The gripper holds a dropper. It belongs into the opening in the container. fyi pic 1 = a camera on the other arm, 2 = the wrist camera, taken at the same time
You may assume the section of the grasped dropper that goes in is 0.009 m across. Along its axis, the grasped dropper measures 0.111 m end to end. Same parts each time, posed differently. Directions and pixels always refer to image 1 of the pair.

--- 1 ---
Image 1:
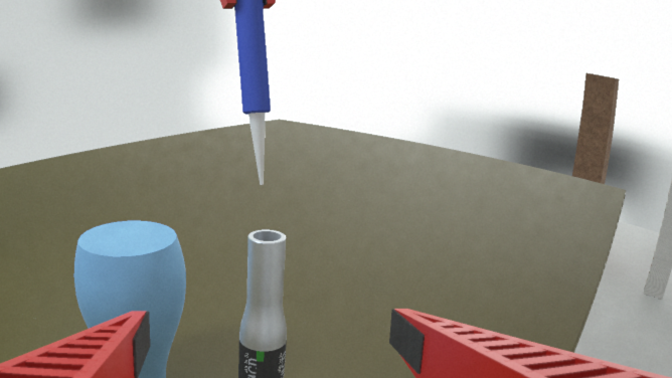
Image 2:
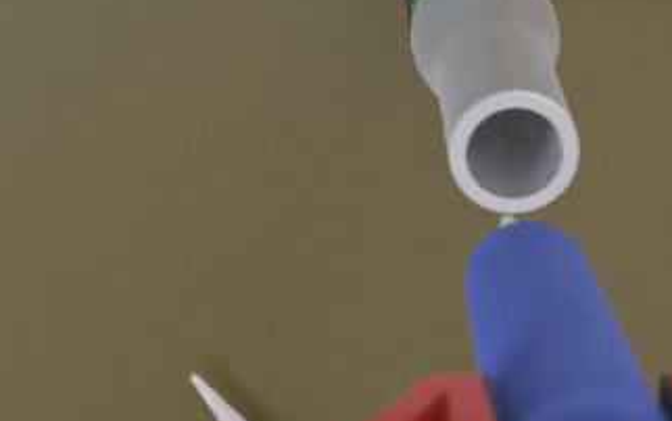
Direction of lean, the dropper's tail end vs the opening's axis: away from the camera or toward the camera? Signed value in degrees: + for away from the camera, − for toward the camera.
11
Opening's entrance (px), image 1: (267, 236)
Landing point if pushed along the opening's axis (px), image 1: (260, 236)
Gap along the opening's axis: 29 mm

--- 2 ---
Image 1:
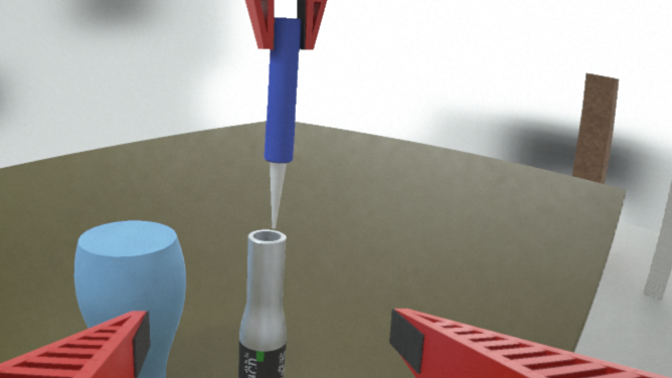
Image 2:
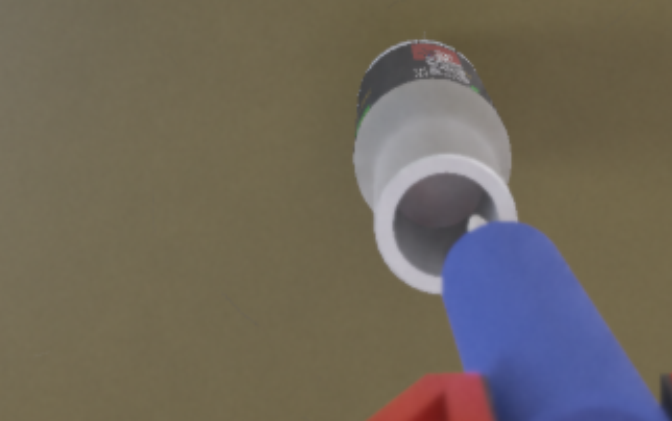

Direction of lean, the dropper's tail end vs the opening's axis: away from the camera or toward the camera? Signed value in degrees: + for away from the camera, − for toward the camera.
1
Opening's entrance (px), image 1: (267, 236)
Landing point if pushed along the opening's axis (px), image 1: (273, 234)
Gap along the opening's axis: 4 mm

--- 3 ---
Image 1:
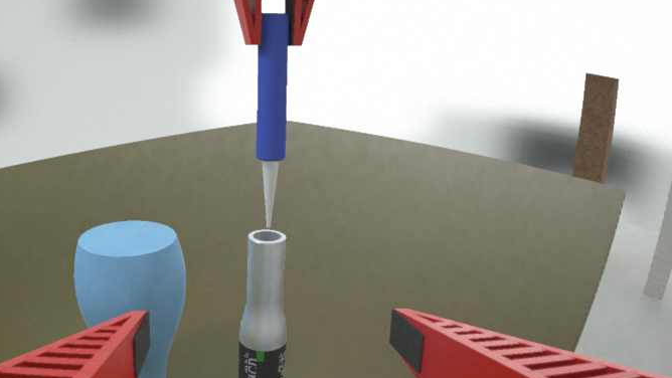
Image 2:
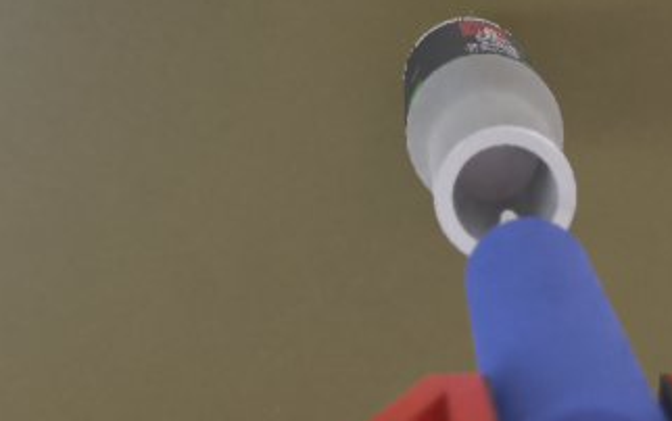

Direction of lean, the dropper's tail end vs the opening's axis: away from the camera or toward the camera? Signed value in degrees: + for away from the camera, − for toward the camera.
0
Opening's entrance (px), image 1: (267, 236)
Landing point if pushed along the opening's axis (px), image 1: (268, 237)
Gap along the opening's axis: 6 mm
